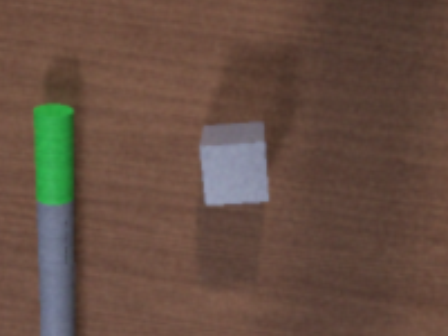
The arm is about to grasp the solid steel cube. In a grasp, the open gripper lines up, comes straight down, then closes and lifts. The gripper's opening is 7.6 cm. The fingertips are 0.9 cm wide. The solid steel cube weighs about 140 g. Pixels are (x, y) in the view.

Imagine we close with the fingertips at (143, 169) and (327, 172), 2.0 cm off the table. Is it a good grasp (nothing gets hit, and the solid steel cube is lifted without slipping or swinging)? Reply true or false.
true
